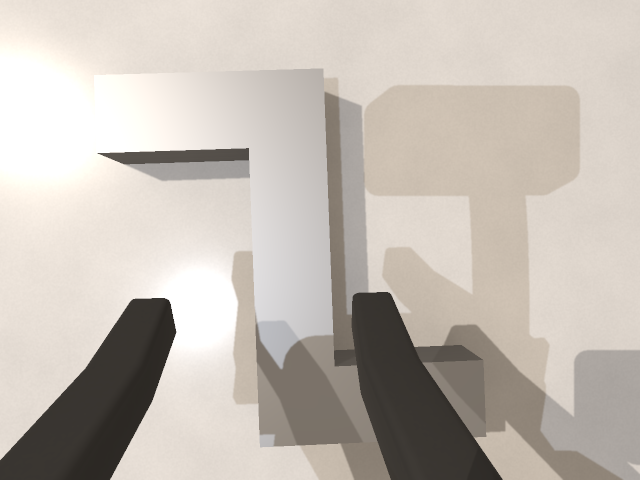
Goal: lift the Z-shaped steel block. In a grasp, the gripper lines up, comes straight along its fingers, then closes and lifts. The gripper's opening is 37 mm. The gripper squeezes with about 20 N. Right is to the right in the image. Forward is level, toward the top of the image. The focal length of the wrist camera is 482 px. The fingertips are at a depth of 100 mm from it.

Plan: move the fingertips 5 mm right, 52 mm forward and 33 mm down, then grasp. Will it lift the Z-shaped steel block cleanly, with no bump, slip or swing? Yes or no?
No
